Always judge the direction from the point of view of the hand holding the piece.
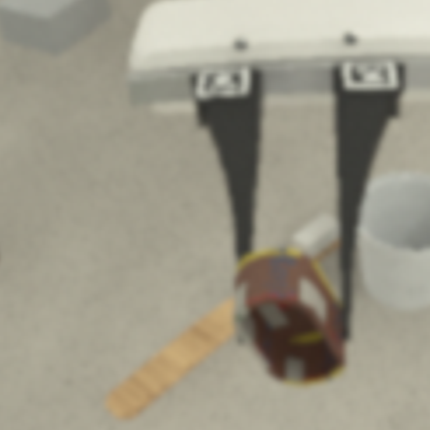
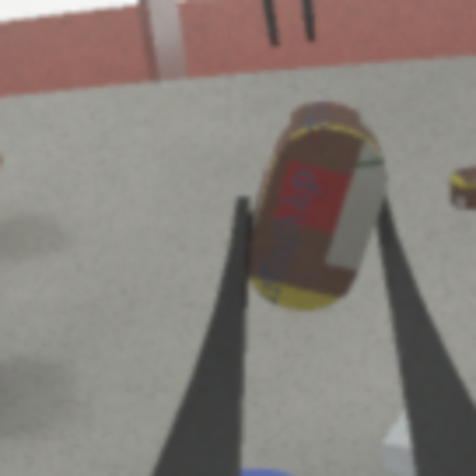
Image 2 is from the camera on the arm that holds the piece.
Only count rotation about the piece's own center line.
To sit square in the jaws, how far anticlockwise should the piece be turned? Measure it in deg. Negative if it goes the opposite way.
19

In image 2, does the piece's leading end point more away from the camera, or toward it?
Away
